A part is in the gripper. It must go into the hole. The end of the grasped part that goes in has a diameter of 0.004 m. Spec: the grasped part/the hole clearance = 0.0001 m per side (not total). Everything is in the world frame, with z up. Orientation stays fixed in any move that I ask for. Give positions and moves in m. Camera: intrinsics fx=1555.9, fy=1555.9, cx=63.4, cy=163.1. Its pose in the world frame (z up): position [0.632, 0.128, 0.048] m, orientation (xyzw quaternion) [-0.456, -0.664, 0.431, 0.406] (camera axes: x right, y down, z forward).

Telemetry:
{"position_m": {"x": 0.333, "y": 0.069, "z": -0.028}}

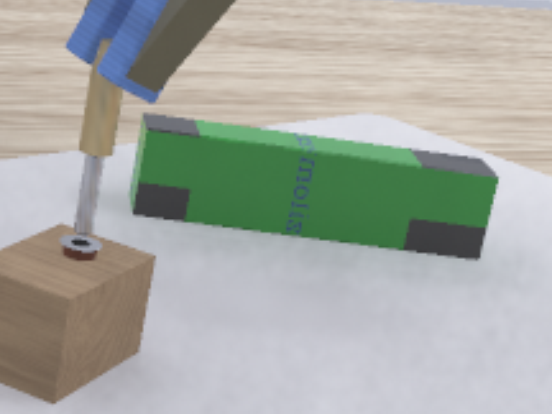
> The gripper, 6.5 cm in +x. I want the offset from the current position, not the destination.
{"x": 0.065, "y": 0.000, "z": 0.000}
